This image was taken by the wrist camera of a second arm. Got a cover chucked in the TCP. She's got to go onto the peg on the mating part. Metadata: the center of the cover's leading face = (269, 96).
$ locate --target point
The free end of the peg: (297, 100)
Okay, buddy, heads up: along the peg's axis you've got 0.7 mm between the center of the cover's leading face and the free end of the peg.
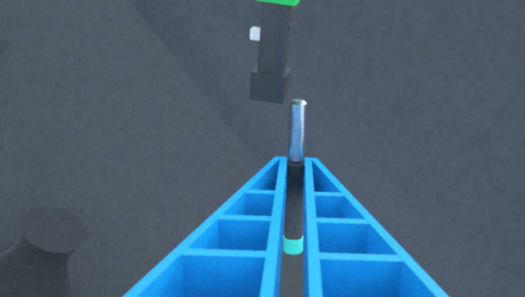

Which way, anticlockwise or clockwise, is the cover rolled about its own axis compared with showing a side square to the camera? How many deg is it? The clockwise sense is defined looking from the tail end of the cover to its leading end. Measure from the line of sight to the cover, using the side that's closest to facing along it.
9° clockwise

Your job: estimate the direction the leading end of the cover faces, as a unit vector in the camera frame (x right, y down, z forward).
[-0.12, 0.87, 0.47]

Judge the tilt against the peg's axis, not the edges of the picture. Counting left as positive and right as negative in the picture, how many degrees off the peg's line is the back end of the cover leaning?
-5°

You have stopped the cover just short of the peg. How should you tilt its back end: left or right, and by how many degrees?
Left, 5°

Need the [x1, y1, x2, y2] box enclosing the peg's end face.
[292, 99, 303, 101]

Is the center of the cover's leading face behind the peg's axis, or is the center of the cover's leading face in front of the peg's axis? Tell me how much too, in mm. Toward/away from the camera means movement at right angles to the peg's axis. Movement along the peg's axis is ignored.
0.3 mm behind

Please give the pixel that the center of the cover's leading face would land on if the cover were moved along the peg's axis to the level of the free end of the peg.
(269, 99)

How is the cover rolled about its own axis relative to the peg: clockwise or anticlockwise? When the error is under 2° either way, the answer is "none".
clockwise

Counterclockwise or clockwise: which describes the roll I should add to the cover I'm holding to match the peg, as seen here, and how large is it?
Counterclockwise, 6°.

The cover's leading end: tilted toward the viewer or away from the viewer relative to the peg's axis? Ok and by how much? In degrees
3° away

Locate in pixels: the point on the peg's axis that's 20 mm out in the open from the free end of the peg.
(300, 31)

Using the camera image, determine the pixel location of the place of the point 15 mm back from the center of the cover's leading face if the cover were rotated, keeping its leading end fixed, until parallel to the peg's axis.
(269, 45)
